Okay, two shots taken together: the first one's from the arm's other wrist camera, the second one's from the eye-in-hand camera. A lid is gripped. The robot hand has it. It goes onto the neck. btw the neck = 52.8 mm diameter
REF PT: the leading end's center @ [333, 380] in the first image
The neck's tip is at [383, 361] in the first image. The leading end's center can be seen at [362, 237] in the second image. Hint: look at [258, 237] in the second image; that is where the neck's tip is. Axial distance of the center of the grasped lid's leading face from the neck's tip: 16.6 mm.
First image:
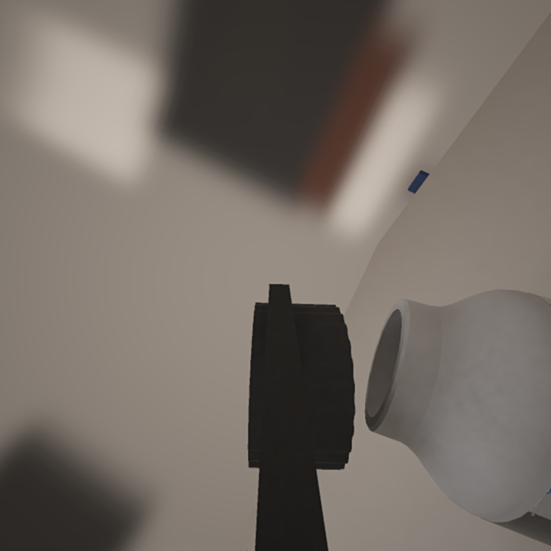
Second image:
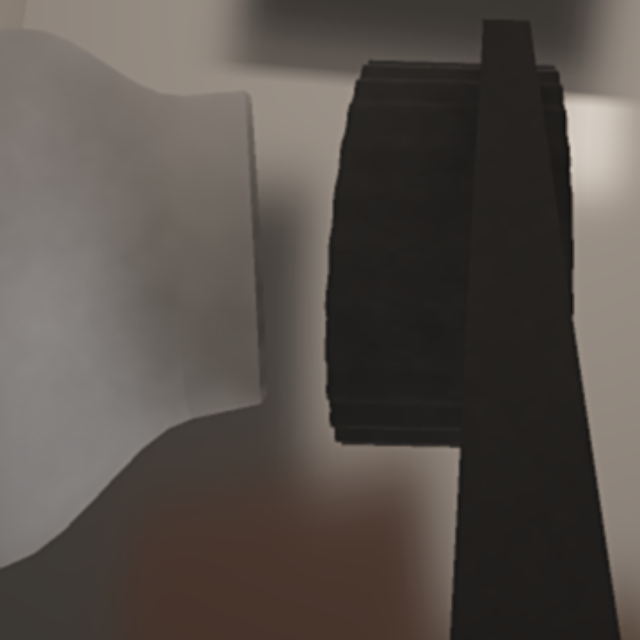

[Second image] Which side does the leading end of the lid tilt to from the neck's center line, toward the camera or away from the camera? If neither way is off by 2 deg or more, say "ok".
Away
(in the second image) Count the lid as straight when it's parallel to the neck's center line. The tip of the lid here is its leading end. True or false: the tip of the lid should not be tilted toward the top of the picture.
True
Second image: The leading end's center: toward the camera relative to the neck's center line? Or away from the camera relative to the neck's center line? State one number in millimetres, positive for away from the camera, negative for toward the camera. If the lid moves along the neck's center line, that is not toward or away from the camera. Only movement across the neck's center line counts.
-13.3
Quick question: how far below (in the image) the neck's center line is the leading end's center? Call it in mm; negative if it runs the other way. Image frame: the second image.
2.5
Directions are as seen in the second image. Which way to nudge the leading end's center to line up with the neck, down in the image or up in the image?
Up
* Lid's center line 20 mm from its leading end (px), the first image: [282, 379]
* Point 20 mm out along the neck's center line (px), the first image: [333, 345]
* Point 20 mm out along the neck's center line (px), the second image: [369, 221]
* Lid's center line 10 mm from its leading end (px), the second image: [422, 239]
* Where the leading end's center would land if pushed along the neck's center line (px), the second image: [260, 253]
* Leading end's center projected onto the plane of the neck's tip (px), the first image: [376, 395]
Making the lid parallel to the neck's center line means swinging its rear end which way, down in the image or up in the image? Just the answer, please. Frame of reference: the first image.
Up
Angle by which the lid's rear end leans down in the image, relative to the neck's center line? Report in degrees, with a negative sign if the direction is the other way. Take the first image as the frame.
16
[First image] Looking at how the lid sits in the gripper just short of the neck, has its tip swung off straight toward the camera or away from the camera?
Its tip has swung 10° away from the camera.
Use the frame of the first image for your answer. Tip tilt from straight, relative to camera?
10° away from the camera.
